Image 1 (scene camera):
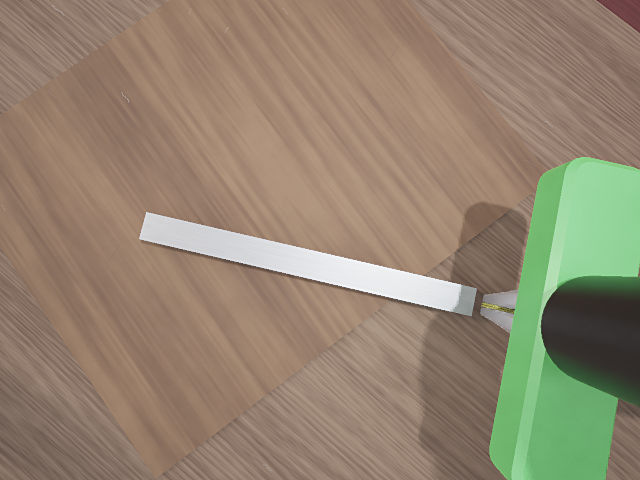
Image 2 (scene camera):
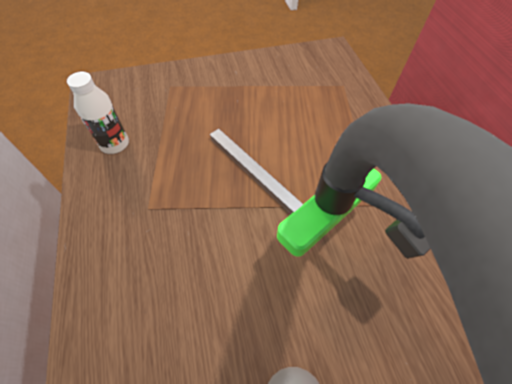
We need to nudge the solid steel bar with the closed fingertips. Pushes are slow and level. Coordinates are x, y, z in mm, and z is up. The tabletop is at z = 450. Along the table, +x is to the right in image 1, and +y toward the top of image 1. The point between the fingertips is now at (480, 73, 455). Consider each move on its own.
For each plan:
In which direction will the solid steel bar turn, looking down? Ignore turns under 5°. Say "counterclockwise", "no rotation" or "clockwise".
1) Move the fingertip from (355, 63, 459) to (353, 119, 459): no rotation
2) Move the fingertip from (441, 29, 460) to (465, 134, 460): counterclockwise
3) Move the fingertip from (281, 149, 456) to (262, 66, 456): counterclockwise
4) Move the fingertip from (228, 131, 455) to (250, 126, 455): no rotation
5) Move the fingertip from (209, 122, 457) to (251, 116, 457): no rotation
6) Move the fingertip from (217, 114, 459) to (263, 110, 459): no rotation
